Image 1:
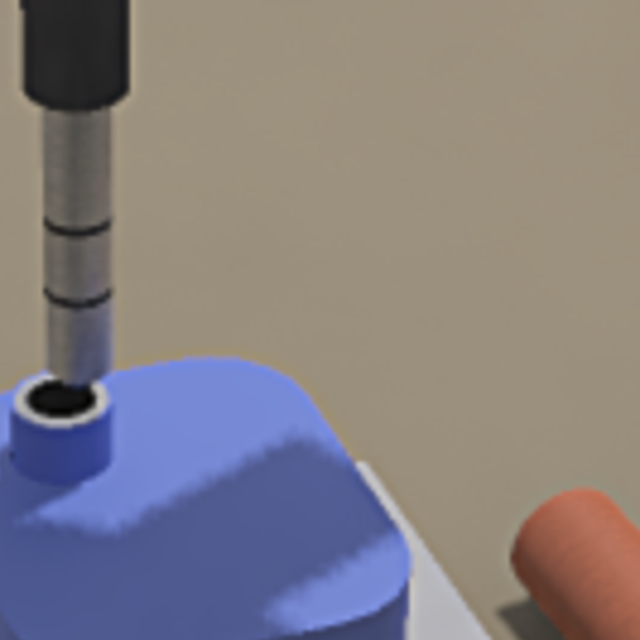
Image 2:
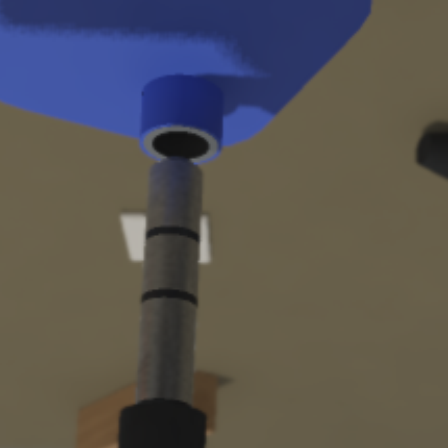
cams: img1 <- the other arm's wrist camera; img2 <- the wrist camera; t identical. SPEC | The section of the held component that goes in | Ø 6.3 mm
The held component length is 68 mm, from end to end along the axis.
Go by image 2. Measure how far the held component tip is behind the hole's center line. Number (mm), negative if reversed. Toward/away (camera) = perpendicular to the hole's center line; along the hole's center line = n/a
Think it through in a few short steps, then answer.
Image 2: leading end at (176, 165), hole at (180, 145)
Image 1: leading end at (79, 373), hole at (61, 399)
Let g be the gap along the axis, d the offset away from image 2's camera, and s the offset to the right in image 2
s ≈ -0.4 mm
In image 2 it looks 2.4 mm out along the axis: 0.88 g + 0.48 d = 2.4
In image 1 it looks 1.7 mm across the axis (right is positive): -0.59 d - 0.81 s = 1.7
Solving: g = 4.0 mm, d = -2.3 mm
Final answer: -2.3
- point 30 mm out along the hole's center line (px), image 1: (57, 118)
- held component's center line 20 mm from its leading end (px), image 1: (77, 186)
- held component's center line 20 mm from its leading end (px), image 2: (167, 328)
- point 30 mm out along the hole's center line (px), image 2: (167, 386)
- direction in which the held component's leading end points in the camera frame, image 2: [0.03, -0.97, 0.24]
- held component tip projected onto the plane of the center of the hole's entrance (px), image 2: (178, 134)
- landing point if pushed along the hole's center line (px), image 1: (80, 409)
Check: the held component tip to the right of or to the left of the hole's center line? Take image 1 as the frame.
right
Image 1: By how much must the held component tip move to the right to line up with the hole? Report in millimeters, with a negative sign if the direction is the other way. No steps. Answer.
-1.8
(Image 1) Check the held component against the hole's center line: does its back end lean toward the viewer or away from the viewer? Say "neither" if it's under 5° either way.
neither
